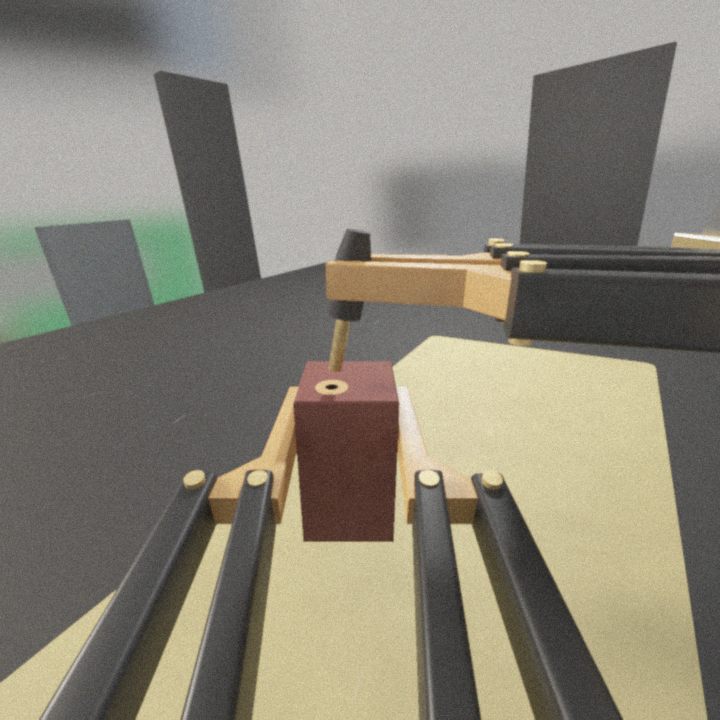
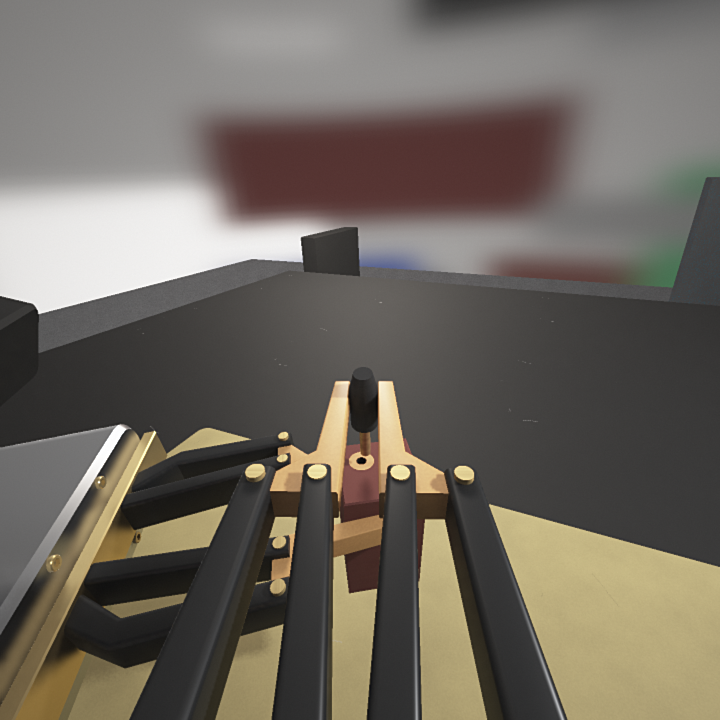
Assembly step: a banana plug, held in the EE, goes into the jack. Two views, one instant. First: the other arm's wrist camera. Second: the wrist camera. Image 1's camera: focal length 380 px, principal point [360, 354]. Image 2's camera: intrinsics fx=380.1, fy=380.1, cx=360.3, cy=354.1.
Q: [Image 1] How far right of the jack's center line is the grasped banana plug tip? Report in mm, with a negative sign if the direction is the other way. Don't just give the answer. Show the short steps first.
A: Tip at [334, 370], jack at [331, 387]
Gap along the axis ≈ 4.8 mm
Pushed straight in, it lands at [335, 384]
Its miss has a component of 3.5 px right
Scale that way ≈ 3.24 px/mm
Offset = 3.5 / 3.24 = 1.1 mm
Answer: 1.1
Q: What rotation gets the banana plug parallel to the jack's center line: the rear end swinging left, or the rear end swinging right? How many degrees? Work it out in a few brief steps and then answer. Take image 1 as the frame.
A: Tip at [334, 370]
30 mm back along its center line: [351, 274]
If it were straight, that would be at [332, 272]
The difference has a component of 18.9 px right
At about 3.62 px/mm, that's 18.9 / 3.62 = 5.2 mm
Its rear end leans asin(5.2 / 30) = 10° that way, so its tip points left
Answer: Left, 10°
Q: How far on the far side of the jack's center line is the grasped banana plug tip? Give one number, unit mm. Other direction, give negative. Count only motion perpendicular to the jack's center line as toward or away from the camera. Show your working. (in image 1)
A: Image 1: tip at [334, 370], jack at [331, 387]
Image 2: tip at [365, 452], jack at [361, 460]
Let g be the gap along the axis, d the offset away from image 1's camera, and s the offset to the right in image 1
s ≈ 1.1 mm
In image 1 it looks 5.0 mm out along the axis: 0.9 g + 0.45 d = 5.0
In image 2 it looks 1.6 mm across the axis (right is positive): 0.98 d + 0.21 s = 1.6
Solving: g = 4.9 mm, d = 1.4 mm
Answer: 1.4
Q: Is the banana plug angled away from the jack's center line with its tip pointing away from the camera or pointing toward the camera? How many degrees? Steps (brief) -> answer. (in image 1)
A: If it were straight, the banana plug would be seen about 66° from end-on
It's seen about 64° from end-on
Its rear end leans 66 - 64 = 2° toward the camera, so its tip points away from the camera
Answer: Away, 2°
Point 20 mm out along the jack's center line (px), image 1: [329, 324]
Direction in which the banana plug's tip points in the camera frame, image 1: [-0.18, 0.90, 0.40]
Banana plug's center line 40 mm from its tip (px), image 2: [362, 377]
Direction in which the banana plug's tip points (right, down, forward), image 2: [0.03, 0.78, 0.63]
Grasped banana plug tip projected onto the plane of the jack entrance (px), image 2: [365, 462]
